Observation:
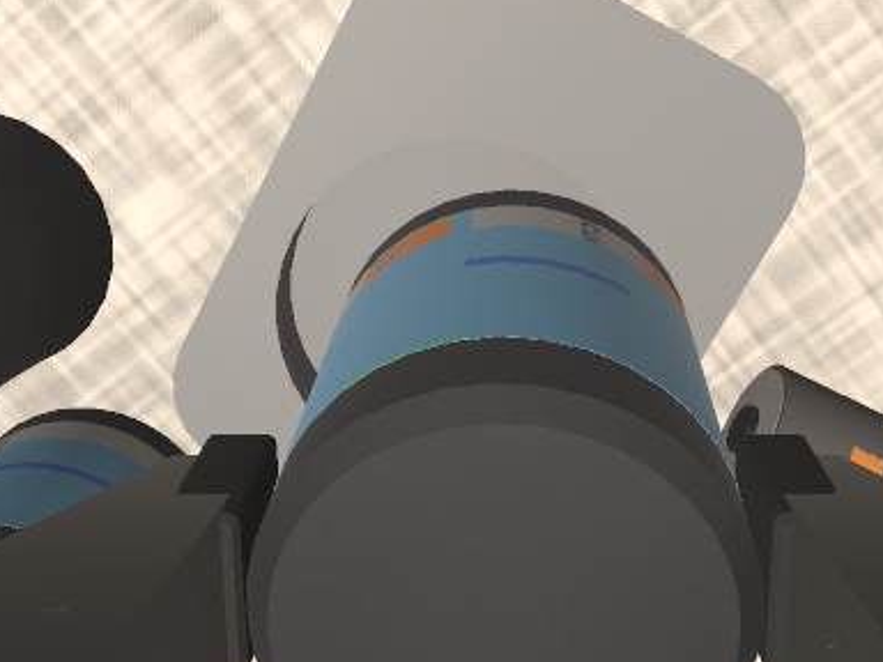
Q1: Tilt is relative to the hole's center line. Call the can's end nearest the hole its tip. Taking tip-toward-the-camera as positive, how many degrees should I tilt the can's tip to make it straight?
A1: -5 degrees

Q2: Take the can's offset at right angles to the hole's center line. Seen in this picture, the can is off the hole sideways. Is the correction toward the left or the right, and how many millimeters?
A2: Toward the left, 6.9 mm

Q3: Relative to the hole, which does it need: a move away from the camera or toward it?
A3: away

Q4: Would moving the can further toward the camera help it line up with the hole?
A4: No

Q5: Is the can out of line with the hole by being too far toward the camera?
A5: Yes
